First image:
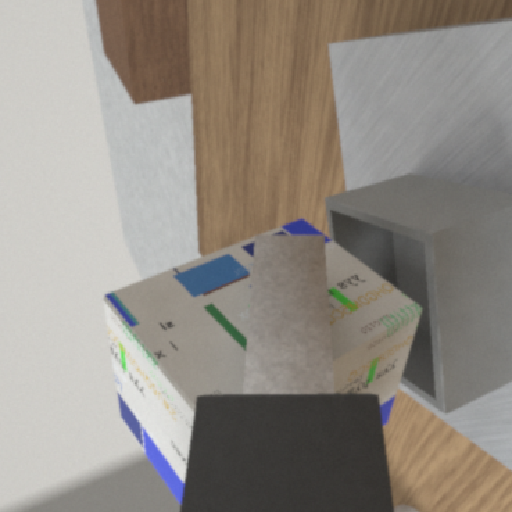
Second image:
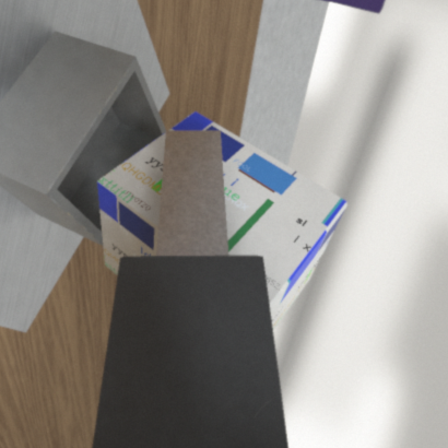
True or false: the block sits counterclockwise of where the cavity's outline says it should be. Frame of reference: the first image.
False.

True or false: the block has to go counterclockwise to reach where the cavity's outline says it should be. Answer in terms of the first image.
True.

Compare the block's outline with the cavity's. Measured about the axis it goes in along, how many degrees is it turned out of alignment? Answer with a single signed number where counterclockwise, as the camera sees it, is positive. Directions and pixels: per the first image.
-22 degrees

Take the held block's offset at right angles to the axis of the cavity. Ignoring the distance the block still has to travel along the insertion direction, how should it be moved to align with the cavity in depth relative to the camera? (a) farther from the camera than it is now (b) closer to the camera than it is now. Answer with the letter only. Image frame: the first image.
a

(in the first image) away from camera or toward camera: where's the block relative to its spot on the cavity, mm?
toward camera, 4.4 mm

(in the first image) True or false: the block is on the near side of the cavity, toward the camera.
True

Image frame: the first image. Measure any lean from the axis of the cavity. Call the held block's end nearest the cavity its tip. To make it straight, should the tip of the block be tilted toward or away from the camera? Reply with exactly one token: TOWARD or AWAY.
TOWARD

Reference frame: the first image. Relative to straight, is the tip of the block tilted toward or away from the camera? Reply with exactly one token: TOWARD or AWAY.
AWAY

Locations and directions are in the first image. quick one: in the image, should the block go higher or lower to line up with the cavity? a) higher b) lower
a

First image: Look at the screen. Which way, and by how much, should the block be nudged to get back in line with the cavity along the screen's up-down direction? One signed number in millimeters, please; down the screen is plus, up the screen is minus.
-2.2 mm

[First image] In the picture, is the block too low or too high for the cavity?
It's too low in the picture.

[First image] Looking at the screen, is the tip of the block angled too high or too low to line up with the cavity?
Too high

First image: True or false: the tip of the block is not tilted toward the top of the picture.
False
